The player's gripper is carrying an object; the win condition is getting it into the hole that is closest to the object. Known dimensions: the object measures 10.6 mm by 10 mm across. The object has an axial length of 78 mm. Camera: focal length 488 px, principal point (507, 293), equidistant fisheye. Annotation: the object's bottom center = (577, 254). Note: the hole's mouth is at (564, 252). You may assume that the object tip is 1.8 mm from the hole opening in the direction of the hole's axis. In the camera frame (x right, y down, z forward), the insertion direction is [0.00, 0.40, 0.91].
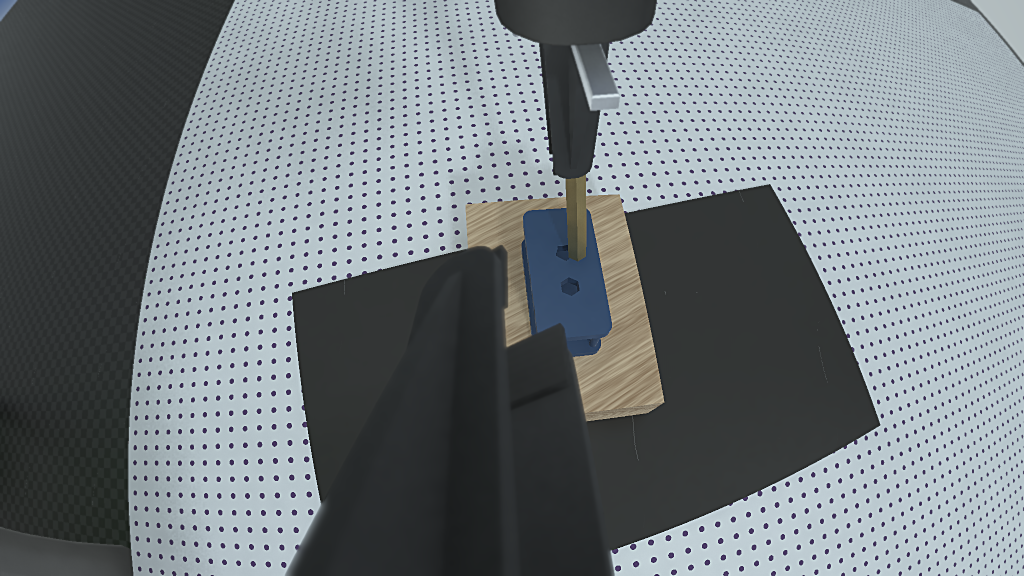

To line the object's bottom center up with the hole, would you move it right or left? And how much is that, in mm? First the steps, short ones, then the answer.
Bottom at (577, 254), hole at (564, 252)
Gap along the axis ≈ 1.8 mm
Pushed straight in, it lands at (576, 256)
Its miss has a component of 12.7 px right
Scale that way ≈ 1.67 px/mm
Offset = 12.7 / 1.67 = 7.6 mm
So: 7.6 mm left
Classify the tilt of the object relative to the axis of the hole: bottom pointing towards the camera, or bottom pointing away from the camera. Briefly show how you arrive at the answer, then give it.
Bottom at (577, 254)
50 mm back along its center line: (575, 189)
If it were straight, that would be at (589, 207)
The difference has a component of 16.9 px away from the camera
At about 1.57 px/mm, that's 16.9 / 1.57 = 10.8 mm
Its upper end leans asin(10.8 / 50) = 12° that way, so its bottom points towards the camera
So: Towards
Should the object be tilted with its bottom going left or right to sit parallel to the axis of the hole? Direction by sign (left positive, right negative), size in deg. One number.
11
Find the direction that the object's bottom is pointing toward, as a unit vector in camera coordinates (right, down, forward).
[0.12, 0.62, 0.77]
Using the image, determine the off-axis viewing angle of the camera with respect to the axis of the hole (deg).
29
